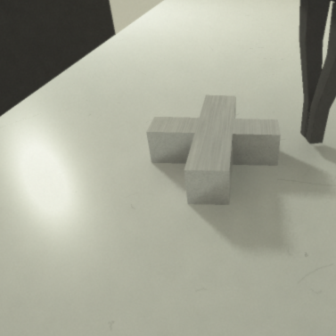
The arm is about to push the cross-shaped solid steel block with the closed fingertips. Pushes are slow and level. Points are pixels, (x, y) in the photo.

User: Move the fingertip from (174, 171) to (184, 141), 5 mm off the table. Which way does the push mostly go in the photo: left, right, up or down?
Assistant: up

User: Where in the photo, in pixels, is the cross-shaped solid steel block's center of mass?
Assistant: (215, 140)

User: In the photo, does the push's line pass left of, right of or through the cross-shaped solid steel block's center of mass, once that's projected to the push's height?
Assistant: Left of it

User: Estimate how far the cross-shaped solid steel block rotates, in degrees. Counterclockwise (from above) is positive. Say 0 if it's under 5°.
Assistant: -29
